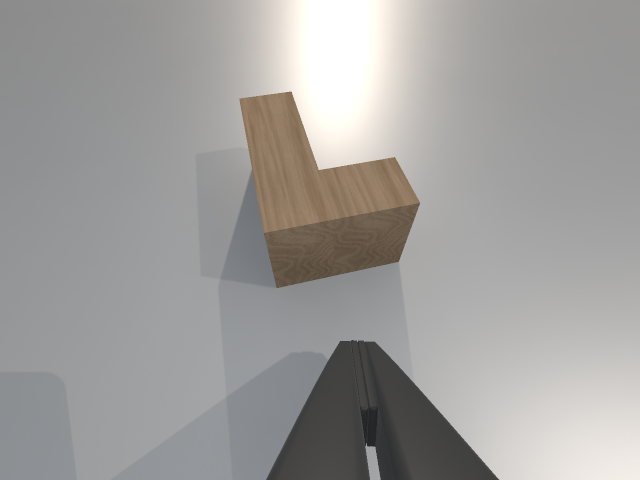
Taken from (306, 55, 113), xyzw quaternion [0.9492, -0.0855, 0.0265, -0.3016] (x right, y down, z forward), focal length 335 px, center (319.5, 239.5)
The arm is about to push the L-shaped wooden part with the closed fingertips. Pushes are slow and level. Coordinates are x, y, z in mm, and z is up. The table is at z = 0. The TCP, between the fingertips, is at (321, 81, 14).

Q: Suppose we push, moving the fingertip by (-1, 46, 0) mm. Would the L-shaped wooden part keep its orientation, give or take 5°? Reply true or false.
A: true
